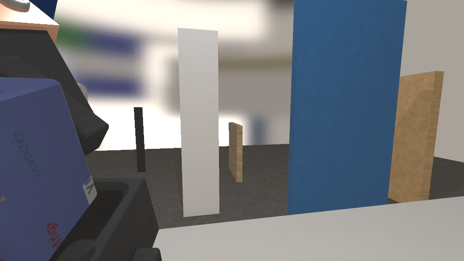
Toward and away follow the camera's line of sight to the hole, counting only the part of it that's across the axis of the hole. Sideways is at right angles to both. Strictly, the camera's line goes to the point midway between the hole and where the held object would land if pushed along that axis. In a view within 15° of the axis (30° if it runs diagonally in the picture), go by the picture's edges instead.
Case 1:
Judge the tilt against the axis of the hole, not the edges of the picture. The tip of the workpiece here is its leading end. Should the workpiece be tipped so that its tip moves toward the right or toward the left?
Its tip should move toward the right.
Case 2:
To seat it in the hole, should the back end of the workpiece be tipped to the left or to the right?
left
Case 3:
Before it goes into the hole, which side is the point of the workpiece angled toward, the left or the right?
It's angled toward the left.
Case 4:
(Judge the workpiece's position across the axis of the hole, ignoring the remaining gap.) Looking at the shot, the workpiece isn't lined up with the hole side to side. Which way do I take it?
Right
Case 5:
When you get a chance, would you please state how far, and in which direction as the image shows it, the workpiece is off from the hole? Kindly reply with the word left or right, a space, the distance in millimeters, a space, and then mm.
left 6.2 mm
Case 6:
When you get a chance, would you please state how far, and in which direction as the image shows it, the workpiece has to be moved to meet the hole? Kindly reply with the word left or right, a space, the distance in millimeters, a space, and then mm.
right 6.2 mm
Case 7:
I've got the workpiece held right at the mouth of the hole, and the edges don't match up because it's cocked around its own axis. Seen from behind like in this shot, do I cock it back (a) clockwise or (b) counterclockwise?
a
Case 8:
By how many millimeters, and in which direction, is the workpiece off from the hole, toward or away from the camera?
5.7 mm toward the camera
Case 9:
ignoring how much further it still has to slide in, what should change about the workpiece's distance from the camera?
make it farther
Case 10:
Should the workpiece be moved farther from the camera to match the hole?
Yes
